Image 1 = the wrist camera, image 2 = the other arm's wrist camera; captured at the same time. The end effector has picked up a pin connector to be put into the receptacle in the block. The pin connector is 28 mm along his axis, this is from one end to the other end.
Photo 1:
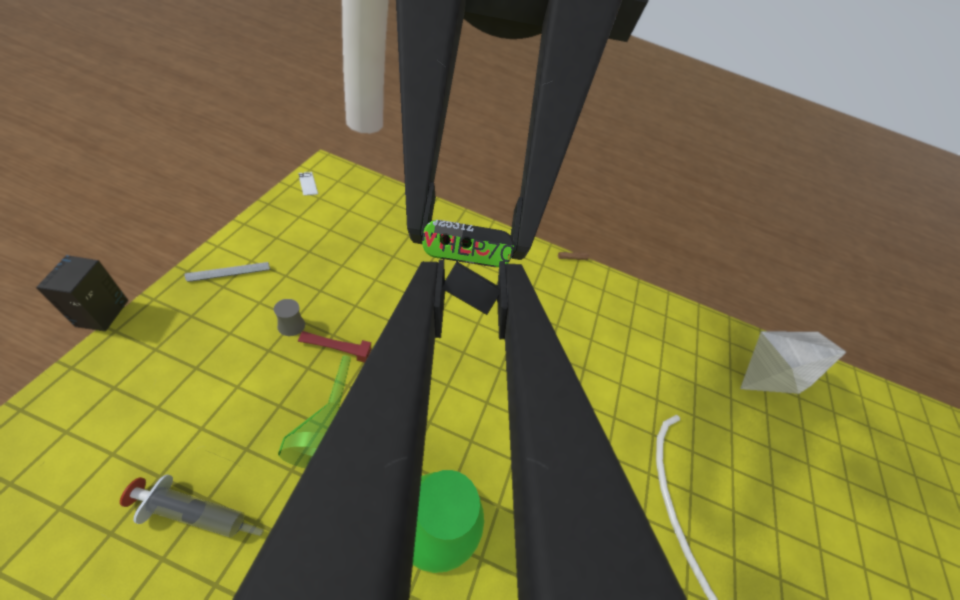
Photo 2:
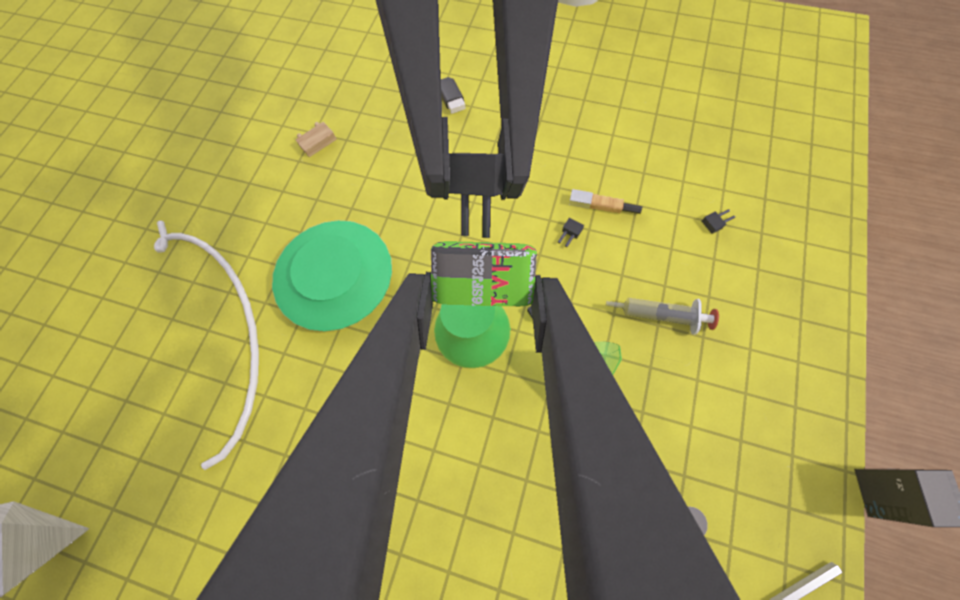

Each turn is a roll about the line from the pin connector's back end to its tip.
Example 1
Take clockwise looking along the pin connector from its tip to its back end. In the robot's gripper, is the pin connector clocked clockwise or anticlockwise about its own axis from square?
anticlockwise

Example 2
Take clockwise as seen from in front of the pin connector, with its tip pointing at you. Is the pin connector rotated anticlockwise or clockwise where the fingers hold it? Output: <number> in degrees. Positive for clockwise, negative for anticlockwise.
-29
